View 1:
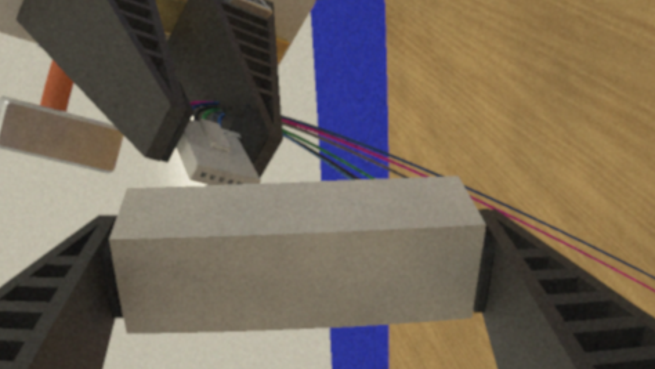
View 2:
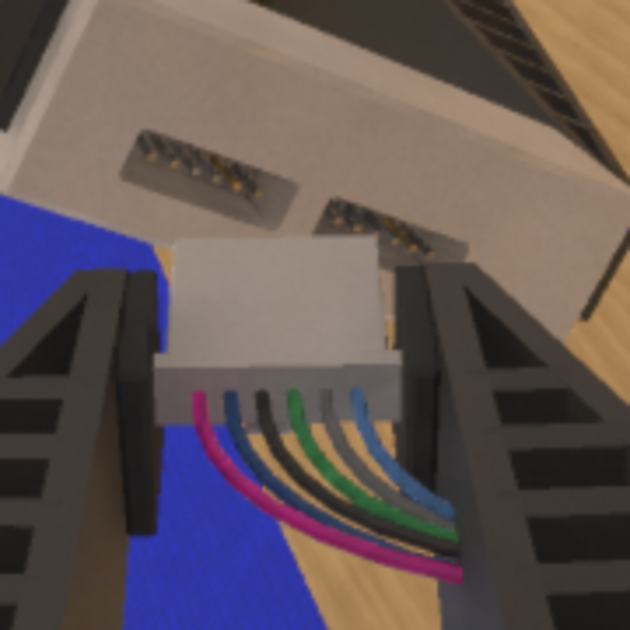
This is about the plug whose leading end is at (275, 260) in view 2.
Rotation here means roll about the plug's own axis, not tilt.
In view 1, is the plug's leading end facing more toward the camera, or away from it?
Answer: Toward
